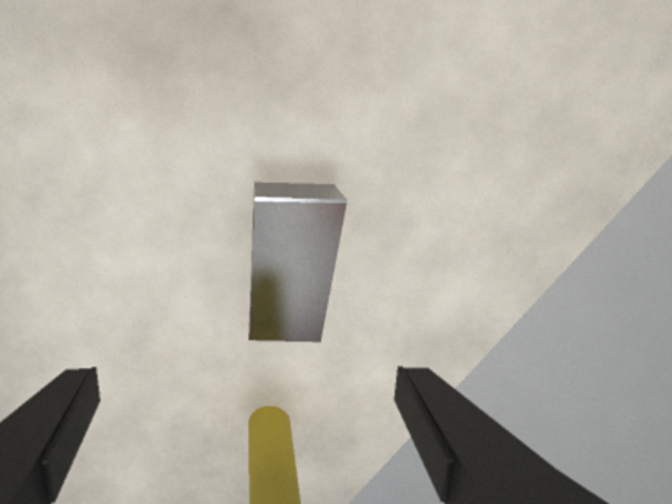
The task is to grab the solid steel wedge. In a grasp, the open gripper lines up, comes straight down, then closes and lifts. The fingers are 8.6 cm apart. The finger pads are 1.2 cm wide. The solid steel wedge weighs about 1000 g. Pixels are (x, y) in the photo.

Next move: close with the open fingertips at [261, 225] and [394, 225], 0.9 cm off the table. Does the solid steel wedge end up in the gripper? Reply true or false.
false
